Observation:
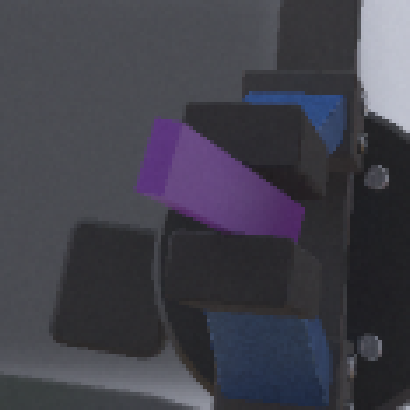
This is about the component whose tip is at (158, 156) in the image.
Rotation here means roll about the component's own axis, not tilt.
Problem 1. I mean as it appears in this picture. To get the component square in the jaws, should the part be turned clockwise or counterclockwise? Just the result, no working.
Counterclockwise
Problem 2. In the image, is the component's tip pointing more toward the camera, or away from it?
Toward
